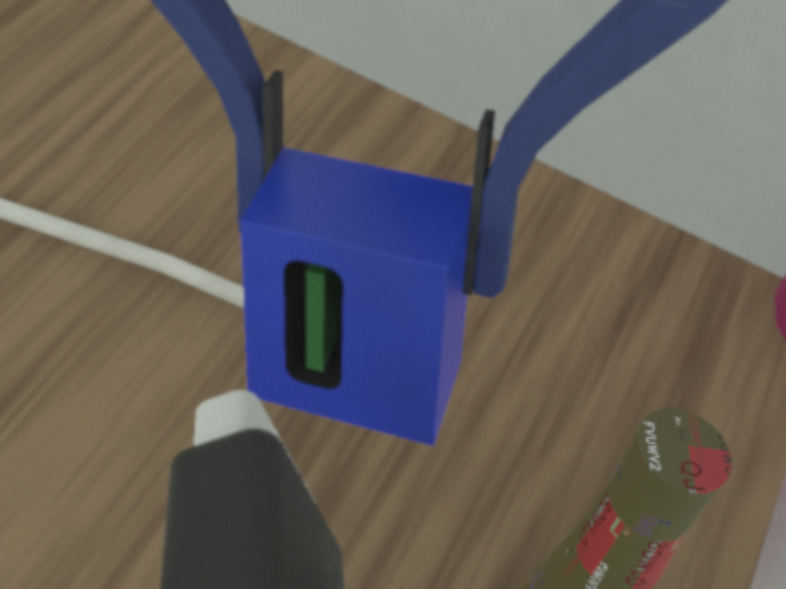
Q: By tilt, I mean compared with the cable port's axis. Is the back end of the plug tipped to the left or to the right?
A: right
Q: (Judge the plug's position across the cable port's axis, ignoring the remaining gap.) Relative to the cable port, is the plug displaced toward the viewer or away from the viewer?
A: Away from the viewer
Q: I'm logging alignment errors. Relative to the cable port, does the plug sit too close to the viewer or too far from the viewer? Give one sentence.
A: It sits too far from the viewer.
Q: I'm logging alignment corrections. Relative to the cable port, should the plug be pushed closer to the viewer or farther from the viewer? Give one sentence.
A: It should be pushed closer to the viewer.
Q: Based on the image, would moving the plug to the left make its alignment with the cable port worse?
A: No
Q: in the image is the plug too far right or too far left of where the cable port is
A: too far right
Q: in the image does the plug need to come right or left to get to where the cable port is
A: left
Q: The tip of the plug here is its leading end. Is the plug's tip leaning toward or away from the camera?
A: It's leaning away from the camera.
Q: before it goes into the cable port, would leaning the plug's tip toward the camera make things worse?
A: no
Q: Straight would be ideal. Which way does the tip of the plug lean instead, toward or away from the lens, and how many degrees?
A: Away from the lens, 13°
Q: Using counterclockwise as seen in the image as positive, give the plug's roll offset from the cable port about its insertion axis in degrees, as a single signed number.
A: 23
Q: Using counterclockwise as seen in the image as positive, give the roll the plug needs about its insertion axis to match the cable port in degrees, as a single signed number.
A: -23
